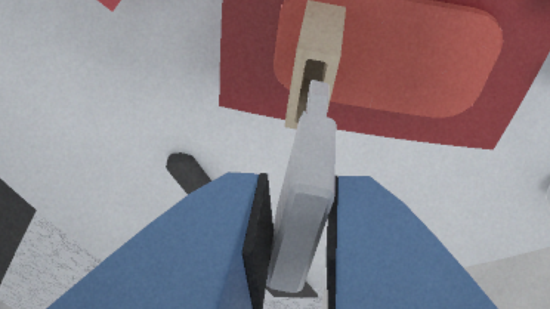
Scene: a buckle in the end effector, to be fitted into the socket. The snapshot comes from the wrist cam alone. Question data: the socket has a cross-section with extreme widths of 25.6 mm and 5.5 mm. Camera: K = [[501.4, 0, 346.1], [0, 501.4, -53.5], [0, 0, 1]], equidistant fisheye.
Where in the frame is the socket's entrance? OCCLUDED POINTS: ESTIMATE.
[310, 95]
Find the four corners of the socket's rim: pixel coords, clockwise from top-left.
[305, 58], [328, 62], [313, 126], [294, 123]
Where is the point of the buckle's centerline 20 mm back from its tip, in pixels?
[304, 172]
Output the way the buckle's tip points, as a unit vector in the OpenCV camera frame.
[-0.01, -0.23, 0.97]
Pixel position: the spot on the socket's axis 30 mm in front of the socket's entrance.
[294, 190]
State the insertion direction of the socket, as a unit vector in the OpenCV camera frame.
[0.07, -0.49, 0.87]
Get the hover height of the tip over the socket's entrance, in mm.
13
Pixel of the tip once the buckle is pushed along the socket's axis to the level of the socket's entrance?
[316, 81]
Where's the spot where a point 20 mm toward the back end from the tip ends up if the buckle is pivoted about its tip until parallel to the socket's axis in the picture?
[298, 190]
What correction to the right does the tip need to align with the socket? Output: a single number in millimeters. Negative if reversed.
-1
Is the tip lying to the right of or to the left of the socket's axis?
right
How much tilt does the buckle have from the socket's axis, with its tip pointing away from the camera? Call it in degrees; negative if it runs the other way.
17
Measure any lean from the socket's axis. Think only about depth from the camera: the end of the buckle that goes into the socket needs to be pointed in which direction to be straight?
Toward the camera
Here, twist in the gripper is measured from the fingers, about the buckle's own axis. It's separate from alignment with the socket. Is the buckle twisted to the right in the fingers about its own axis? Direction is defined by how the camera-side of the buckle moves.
yes
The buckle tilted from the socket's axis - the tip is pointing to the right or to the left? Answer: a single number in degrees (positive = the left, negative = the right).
1
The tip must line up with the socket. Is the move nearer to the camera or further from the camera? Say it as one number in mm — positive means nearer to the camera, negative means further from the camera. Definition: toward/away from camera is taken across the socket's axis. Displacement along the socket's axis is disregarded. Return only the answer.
-5
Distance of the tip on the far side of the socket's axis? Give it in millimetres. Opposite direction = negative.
-5
